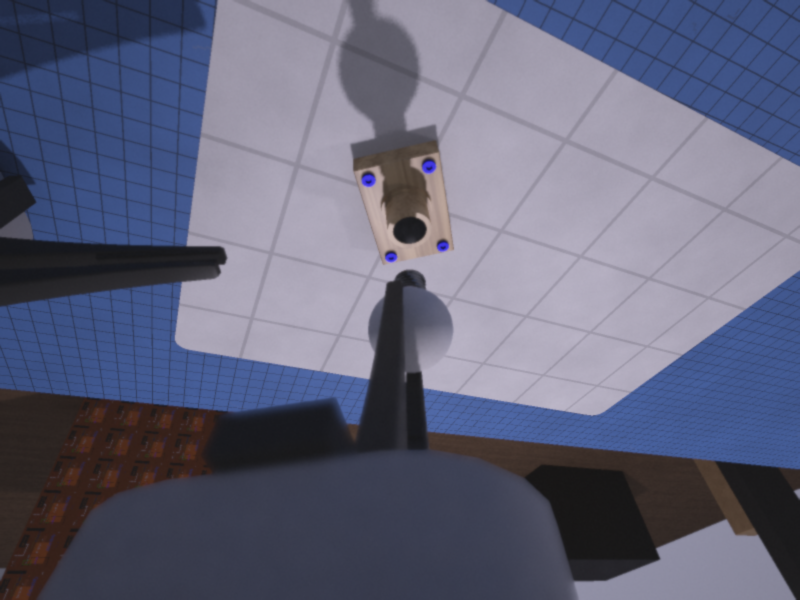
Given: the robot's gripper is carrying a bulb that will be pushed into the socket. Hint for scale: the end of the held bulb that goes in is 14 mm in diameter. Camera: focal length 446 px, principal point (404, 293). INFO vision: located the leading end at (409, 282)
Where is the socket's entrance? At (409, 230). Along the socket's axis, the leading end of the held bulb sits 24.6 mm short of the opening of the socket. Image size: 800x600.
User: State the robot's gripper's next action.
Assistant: Swing the bulb's back end 4° to the right and 13° further from the camera, pivoting on its leading end. Move the bulb 3.4 mm to the right and 7.8 mm nearer to the camera. Then push it straight in.

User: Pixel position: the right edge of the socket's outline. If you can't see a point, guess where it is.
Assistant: (426, 228)

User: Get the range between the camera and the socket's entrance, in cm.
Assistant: 20.1 cm

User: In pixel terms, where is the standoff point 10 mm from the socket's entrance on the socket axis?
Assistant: (412, 245)

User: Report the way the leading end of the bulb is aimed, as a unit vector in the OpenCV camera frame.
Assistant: [0.00, -0.55, 0.84]

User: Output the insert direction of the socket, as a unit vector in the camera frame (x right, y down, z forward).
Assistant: [-0.09, -0.72, 0.69]

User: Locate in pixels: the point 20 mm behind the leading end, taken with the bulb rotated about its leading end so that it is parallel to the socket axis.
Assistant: (414, 318)

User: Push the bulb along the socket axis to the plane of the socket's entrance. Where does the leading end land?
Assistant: (404, 245)

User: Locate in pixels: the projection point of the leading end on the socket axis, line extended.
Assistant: (415, 268)
